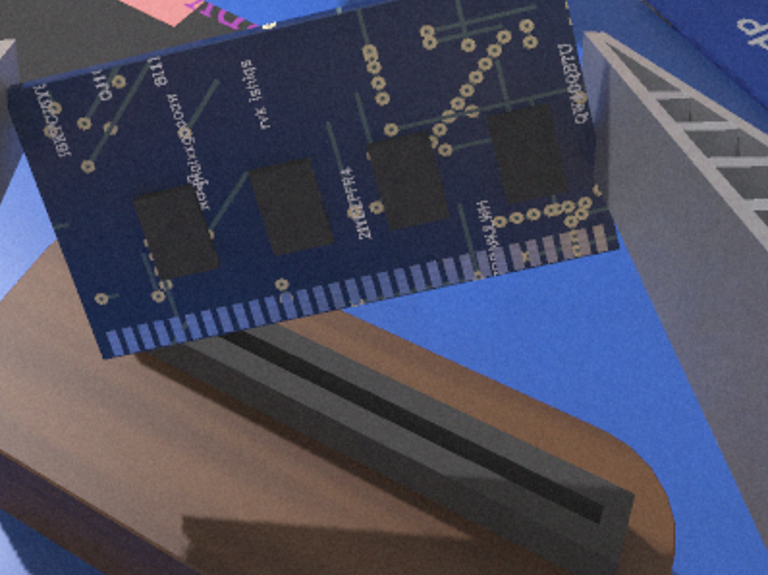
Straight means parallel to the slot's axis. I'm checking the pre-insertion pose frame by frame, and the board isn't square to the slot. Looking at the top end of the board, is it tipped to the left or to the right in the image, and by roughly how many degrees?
To the left, about 16°

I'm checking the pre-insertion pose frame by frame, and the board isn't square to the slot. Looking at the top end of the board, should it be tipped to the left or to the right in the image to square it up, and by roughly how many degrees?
To the right, about 16°

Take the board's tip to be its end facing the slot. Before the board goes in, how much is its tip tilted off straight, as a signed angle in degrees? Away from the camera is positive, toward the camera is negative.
-16°

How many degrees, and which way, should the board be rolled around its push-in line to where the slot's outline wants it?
29° clockwise.

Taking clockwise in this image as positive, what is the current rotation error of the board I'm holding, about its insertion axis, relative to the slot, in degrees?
-29°
